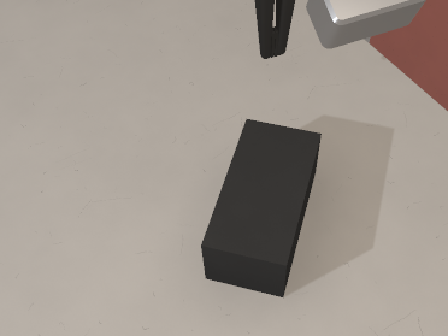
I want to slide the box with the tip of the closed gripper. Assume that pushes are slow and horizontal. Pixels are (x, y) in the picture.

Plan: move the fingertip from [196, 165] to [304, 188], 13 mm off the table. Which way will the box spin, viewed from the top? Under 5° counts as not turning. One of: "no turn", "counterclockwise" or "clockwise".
clockwise

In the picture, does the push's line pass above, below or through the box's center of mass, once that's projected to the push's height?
Above it

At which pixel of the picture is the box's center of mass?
[264, 205]
